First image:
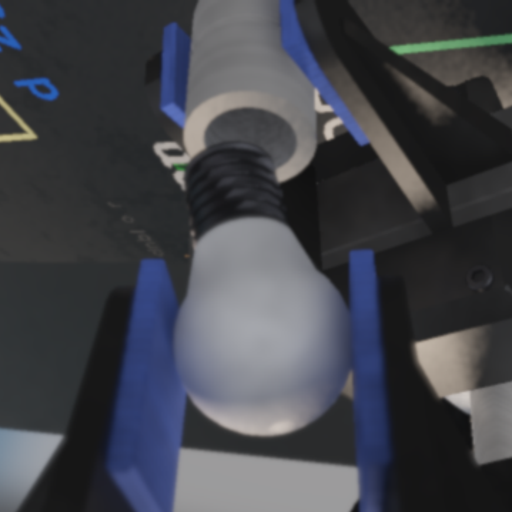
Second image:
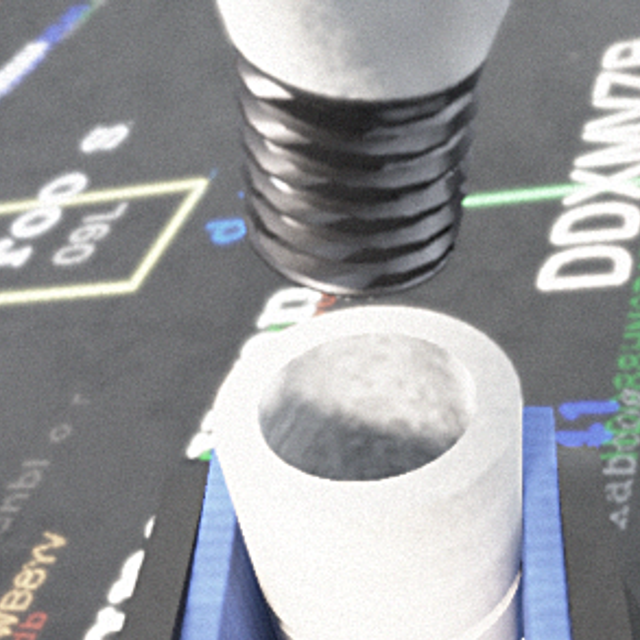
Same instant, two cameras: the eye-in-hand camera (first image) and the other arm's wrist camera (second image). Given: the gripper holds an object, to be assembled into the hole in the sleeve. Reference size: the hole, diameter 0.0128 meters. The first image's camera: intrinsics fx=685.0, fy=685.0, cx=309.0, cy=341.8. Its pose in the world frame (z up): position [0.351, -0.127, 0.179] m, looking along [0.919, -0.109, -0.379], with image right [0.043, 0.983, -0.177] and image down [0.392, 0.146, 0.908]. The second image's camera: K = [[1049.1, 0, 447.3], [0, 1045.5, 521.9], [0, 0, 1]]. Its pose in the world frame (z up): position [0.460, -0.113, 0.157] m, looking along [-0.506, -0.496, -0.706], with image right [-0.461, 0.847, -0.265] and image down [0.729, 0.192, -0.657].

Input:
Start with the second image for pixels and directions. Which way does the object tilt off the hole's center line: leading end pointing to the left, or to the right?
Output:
left
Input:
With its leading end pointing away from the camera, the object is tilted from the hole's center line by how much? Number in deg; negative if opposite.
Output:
7.3
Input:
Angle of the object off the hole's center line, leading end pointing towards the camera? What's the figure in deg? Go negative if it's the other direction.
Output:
-7.3
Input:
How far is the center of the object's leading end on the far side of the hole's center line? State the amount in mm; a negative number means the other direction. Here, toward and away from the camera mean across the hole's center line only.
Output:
4.5
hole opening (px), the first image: [250, 142]
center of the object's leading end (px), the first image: [228, 172]
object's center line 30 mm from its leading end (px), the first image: [273, 387]
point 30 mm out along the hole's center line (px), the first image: [245, 336]
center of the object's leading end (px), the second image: [353, 230]
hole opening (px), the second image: [366, 402]
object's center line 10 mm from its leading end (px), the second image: [359, 61]
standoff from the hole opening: 8.7 mm
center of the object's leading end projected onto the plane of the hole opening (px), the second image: [371, 352]
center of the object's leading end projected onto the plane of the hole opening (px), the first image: [231, 121]
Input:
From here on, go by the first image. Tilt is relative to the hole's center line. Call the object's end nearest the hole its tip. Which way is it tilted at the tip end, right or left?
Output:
left
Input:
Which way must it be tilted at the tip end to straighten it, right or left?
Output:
right
